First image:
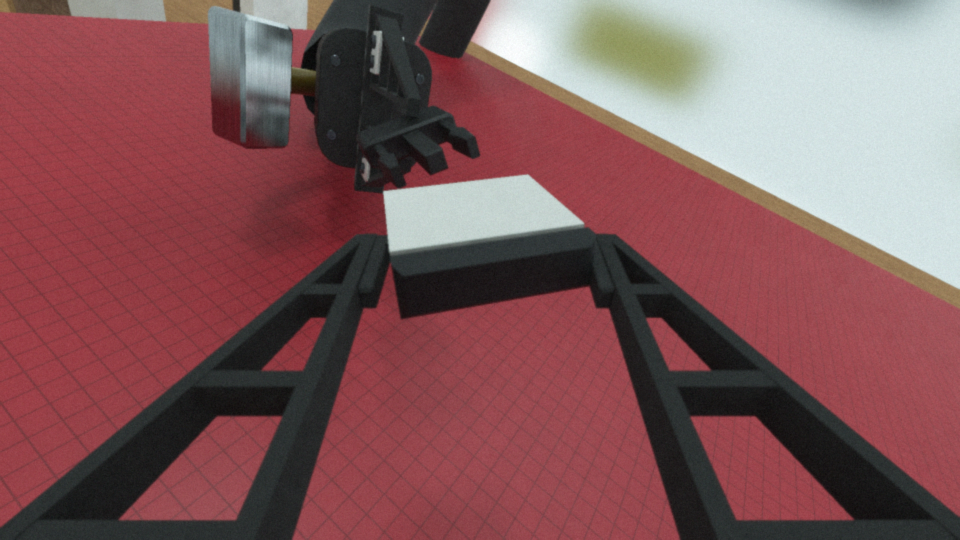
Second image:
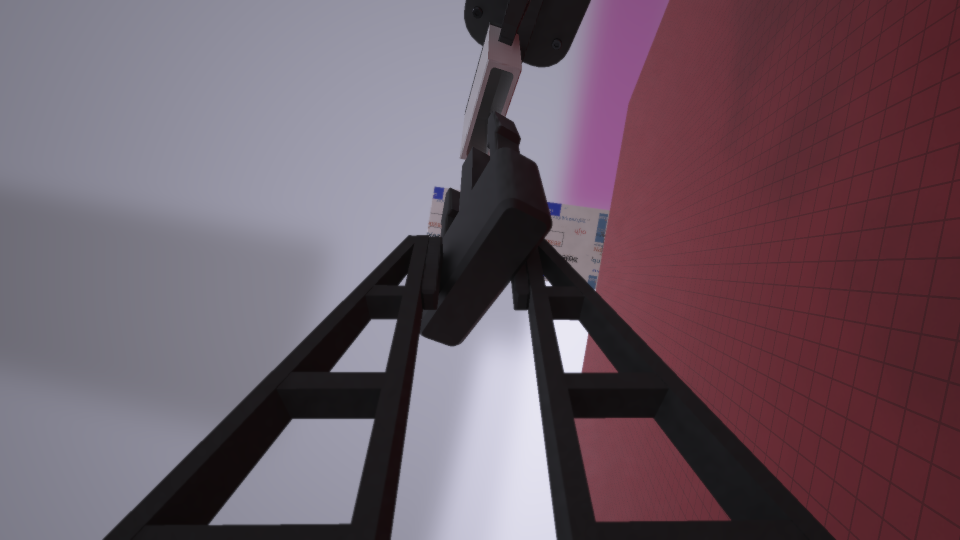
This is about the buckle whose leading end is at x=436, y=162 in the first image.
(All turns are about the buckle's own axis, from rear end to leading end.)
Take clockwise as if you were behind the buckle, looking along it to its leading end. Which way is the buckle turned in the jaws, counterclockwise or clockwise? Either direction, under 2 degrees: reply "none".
Clockwise
